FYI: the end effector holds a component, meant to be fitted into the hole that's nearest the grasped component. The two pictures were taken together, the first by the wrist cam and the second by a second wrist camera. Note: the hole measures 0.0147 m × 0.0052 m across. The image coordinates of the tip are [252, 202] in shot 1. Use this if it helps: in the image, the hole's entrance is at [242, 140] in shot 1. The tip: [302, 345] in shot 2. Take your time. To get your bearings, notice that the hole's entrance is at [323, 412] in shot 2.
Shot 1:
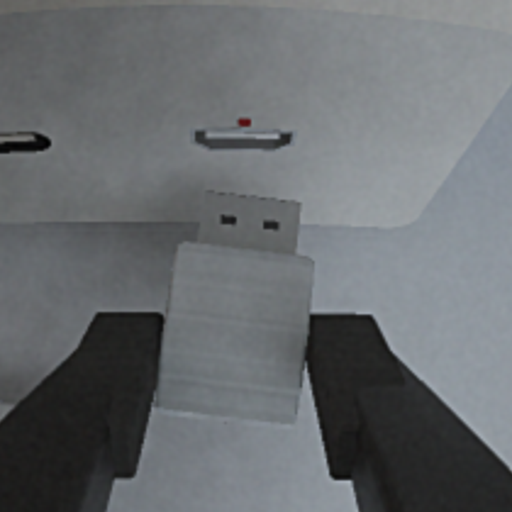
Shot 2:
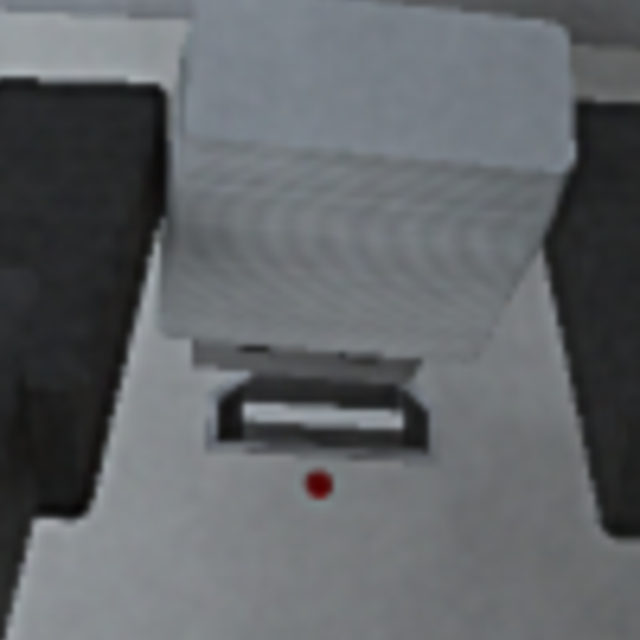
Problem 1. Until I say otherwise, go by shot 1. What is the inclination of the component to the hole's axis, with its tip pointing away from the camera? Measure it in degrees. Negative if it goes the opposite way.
-1
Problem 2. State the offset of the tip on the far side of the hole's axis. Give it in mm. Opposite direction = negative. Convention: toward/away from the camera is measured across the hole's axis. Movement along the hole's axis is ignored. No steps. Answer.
+0.6
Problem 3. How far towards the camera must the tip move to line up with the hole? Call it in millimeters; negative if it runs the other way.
+0.6
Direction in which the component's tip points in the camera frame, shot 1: [0.12, -0.97, 0.21]
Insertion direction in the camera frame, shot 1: [0.01, -0.97, 0.23]
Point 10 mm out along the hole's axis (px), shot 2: [325, 357]
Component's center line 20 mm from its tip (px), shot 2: [347, 197]
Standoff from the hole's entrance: 10.4 mm
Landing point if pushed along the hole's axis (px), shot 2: [301, 403]
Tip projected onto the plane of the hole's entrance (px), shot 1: [252, 142]
